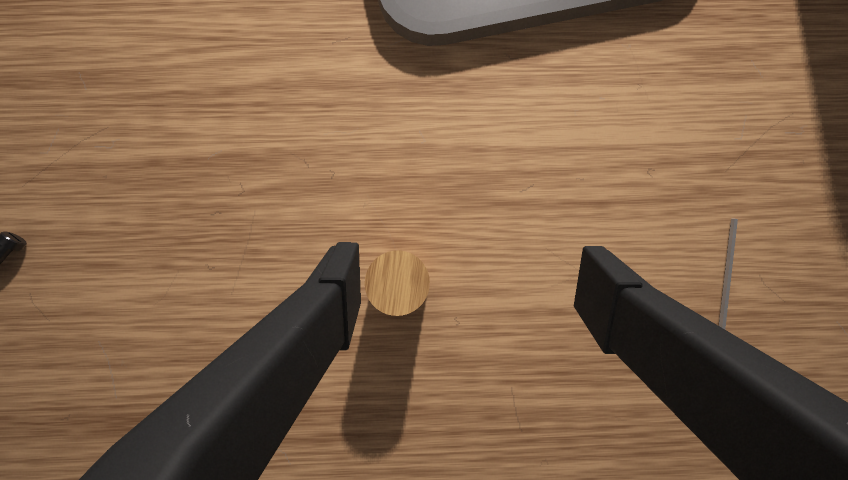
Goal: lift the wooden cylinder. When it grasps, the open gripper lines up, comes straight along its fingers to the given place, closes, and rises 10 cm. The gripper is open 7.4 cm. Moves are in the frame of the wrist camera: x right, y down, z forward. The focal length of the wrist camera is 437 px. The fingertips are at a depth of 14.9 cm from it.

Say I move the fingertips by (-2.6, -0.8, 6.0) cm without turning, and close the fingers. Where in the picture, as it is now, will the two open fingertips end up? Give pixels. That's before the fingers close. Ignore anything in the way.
(324, 248) and (479, 250)

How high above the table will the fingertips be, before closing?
2.3 cm

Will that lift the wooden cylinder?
Yes.

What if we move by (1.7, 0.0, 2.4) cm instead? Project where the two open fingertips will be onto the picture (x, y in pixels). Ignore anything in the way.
(412, 269) and (600, 272)

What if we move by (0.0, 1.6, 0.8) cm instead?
(363, 315) and (569, 318)
